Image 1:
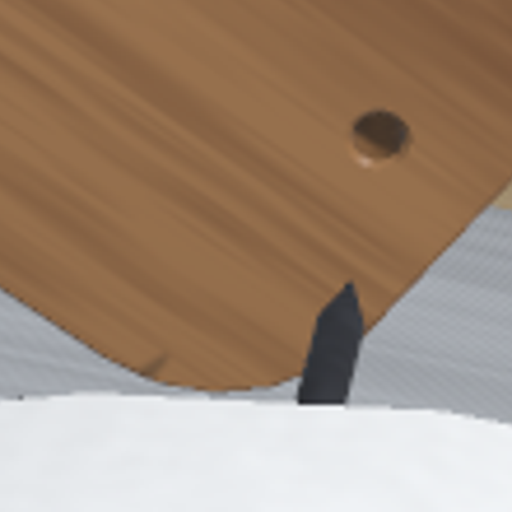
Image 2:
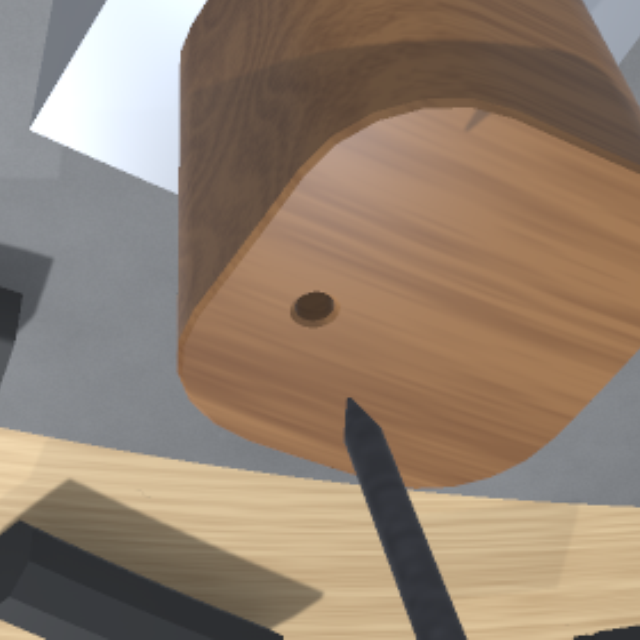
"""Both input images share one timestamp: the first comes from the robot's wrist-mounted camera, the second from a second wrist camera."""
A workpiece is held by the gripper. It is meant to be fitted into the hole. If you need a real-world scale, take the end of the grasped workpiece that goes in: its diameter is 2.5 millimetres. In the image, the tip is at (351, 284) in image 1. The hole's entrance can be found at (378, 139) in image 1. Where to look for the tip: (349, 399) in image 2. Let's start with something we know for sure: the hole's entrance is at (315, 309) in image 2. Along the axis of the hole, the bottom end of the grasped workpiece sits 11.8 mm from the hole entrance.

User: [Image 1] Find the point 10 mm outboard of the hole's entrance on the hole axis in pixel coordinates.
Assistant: (381, 227)
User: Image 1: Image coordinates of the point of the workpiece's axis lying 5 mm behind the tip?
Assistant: (336, 339)
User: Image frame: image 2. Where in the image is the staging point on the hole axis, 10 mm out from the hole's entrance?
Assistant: (326, 407)
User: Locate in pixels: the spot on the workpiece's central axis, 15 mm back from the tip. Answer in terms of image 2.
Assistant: (411, 561)
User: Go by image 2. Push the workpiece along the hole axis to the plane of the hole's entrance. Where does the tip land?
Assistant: (333, 283)
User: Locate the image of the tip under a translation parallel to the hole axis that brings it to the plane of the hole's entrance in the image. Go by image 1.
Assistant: (348, 177)
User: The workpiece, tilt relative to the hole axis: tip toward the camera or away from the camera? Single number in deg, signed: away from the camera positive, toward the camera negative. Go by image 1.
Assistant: -4
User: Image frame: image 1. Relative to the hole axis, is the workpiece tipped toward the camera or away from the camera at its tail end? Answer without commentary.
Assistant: away
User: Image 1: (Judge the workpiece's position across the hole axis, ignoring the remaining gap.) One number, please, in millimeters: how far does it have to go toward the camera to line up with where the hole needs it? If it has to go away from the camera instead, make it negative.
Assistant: +2.3 mm
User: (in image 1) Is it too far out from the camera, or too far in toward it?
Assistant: Too far out from the camera, 2.3 mm.
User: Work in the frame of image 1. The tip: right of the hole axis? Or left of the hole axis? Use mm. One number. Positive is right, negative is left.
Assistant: -1.7
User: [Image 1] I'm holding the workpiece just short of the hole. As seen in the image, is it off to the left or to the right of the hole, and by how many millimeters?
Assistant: To the left, 1.7 mm
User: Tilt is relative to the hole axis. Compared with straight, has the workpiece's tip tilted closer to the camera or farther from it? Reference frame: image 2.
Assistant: Farther from the camera.
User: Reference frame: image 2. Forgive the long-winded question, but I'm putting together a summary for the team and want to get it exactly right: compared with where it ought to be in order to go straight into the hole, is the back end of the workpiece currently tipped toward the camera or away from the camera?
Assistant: Toward
